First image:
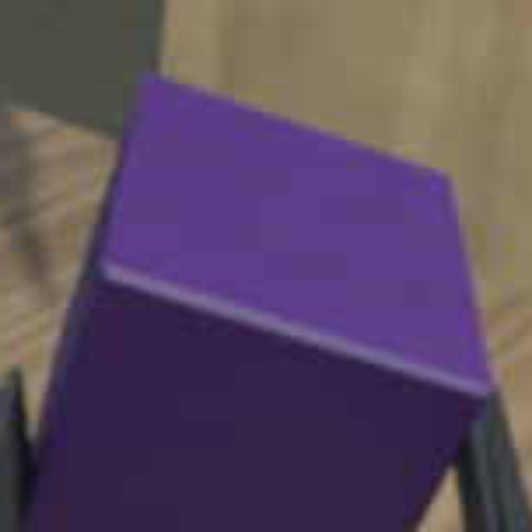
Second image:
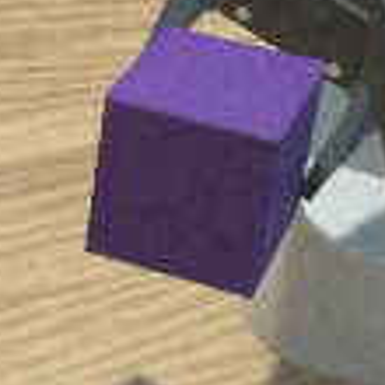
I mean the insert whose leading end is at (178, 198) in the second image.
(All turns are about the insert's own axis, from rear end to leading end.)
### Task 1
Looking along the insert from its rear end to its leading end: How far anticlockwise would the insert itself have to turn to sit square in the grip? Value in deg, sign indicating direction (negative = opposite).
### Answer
+20

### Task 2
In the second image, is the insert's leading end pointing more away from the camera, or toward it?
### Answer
toward

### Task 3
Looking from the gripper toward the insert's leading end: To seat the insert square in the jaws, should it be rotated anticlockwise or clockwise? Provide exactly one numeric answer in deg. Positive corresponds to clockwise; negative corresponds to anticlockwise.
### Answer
-20

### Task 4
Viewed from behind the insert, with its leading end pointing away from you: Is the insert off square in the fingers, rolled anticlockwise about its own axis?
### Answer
no
